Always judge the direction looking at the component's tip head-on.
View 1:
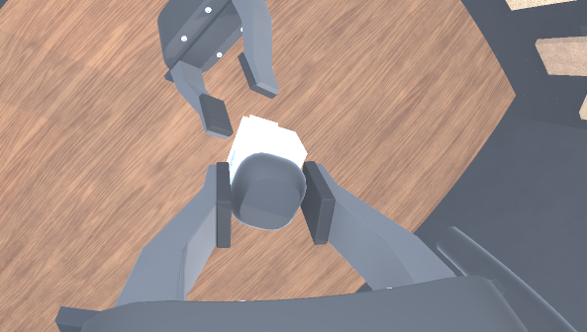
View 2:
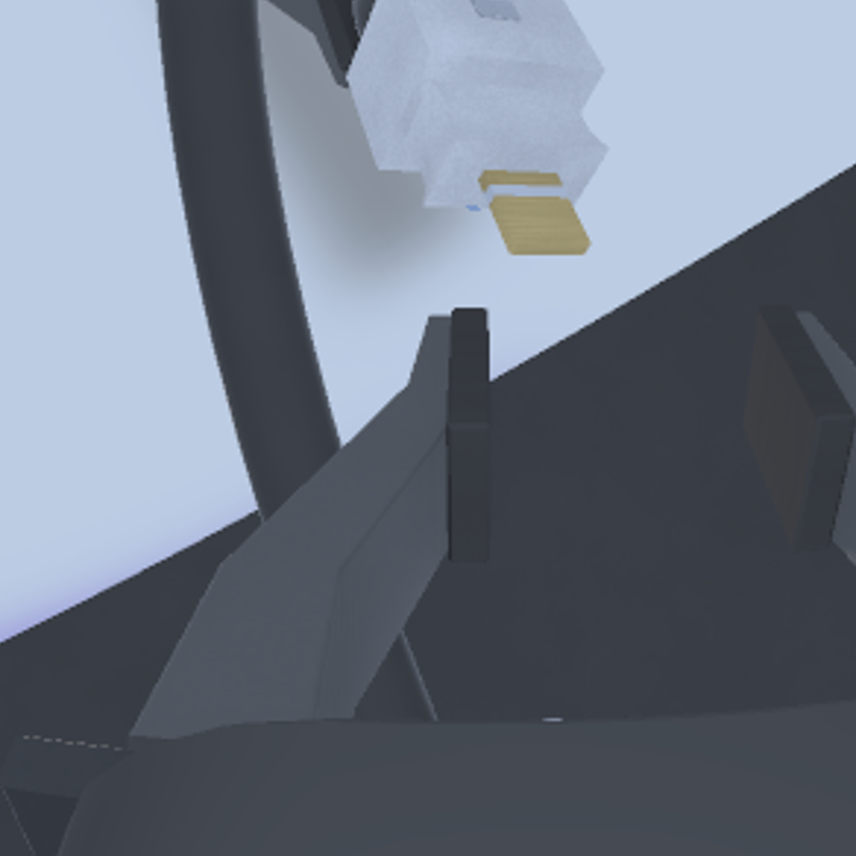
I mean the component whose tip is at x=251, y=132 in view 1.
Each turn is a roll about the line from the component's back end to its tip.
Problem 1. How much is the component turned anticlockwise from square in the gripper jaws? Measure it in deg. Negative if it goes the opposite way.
17
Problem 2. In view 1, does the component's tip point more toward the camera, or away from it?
away
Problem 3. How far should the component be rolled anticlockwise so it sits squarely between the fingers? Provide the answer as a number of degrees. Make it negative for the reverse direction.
-17
